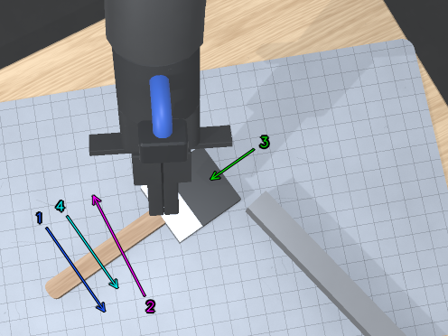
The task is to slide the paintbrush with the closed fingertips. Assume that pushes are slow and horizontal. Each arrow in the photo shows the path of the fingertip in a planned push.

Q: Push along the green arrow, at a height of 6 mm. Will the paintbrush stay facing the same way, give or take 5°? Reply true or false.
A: true
